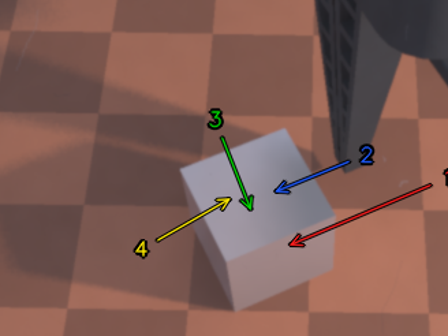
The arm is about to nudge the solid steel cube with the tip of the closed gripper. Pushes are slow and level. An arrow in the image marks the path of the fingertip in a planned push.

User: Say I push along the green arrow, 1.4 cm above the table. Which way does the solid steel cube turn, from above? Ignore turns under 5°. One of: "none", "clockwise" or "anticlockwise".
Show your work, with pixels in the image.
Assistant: The push goes from (222, 137) to (250, 208).
In the image, it goes mostly down.
The center of mass is at (259, 221). Projected to the push's height, it's at (260, 231).
The push's line passes through the center of mass.
Pushing down, through the center of mass, slides it with almost no turn.
Answer: none
